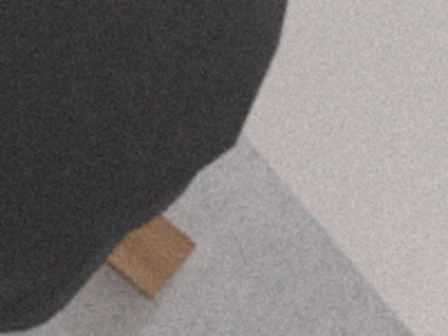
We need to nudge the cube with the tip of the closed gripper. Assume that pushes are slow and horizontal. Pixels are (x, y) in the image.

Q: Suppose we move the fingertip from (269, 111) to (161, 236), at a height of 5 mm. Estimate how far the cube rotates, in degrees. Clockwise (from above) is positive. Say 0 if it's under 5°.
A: 0
